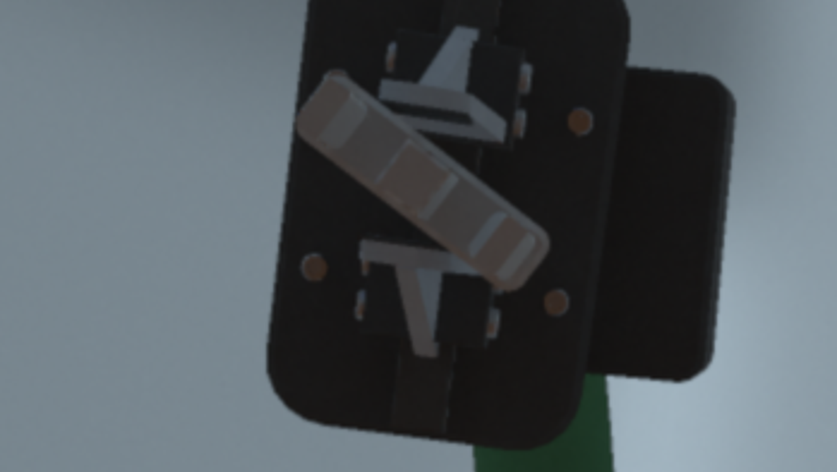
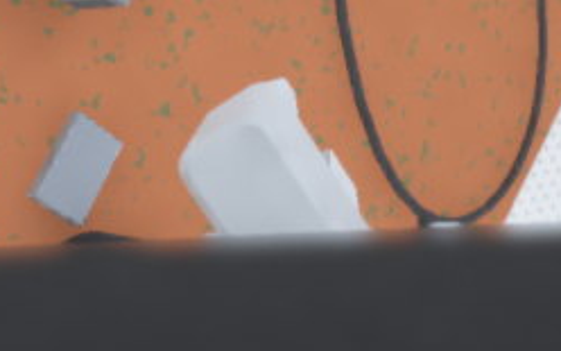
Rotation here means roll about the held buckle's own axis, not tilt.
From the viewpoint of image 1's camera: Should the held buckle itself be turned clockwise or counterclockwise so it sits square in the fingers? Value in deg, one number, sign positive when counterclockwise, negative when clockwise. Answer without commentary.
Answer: 30

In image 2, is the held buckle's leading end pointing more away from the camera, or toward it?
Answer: away
